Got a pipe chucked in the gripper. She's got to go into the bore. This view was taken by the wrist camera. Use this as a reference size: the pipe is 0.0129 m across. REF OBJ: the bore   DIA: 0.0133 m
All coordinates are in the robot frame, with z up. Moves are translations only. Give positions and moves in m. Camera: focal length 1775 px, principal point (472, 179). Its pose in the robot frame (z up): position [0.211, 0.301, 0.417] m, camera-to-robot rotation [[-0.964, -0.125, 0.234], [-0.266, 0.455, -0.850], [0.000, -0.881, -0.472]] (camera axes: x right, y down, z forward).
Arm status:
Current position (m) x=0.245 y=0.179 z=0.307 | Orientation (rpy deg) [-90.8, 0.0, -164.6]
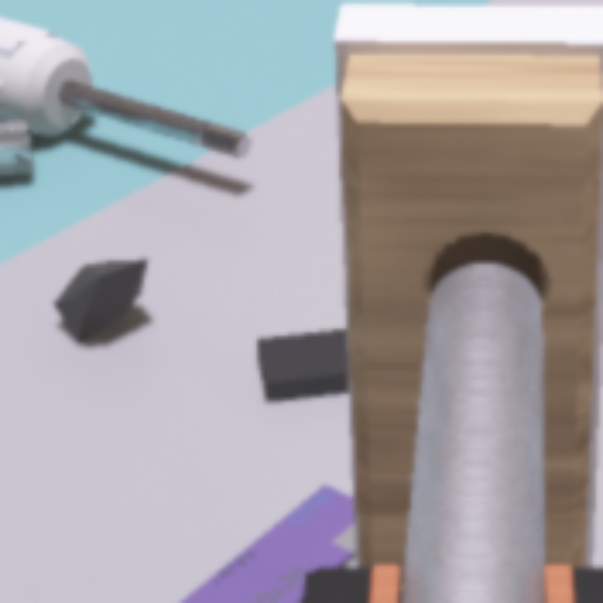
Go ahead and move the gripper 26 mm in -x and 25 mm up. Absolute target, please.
x=0.219 y=0.179 z=0.332
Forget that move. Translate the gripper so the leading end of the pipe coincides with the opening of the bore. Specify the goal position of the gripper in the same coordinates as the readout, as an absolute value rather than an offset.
x=0.246 y=0.173 z=0.307
